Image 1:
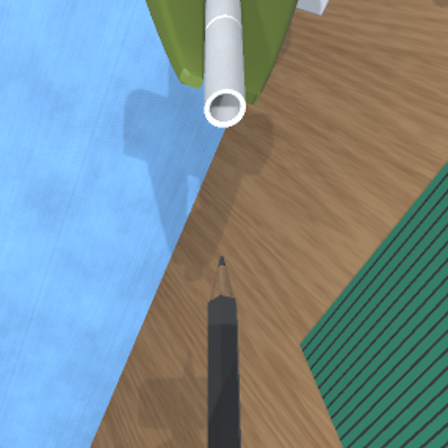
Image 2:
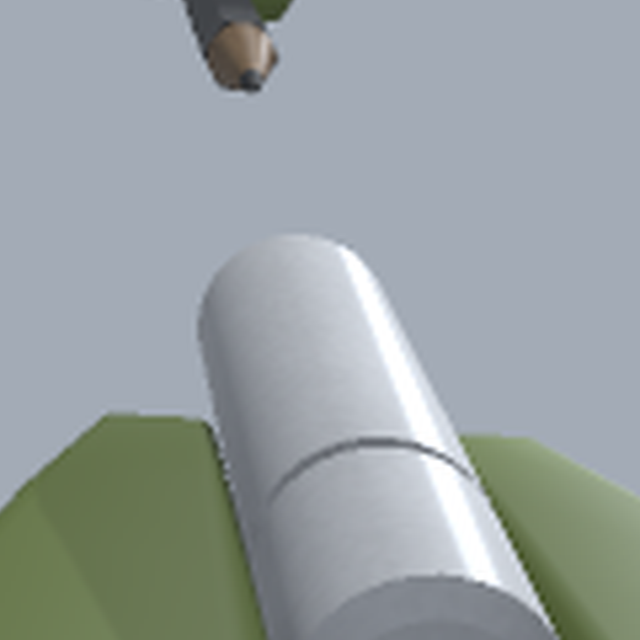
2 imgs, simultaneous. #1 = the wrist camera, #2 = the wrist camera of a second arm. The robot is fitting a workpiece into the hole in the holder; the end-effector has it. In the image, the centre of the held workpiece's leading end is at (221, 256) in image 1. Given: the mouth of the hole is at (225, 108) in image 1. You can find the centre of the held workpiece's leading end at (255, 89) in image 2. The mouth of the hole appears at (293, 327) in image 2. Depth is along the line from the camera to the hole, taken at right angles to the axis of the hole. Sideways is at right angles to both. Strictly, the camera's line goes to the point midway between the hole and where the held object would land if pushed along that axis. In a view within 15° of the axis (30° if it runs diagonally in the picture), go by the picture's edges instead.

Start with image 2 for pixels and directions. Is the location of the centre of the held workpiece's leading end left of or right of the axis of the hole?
Right
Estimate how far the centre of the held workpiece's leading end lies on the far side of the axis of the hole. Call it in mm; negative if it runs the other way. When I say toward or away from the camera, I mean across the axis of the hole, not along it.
-1.1
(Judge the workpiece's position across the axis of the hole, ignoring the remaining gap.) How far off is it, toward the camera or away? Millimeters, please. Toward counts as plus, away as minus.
+1.1 mm
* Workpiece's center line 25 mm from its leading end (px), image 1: (222, 333)
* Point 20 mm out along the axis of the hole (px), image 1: (226, 150)
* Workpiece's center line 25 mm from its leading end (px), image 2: (234, 41)
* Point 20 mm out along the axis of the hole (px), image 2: (265, 248)
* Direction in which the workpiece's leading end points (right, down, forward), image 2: [-0.04, 0.26, -0.97]
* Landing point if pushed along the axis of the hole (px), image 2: (345, 288)
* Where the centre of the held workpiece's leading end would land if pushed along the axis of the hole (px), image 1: (218, 97)
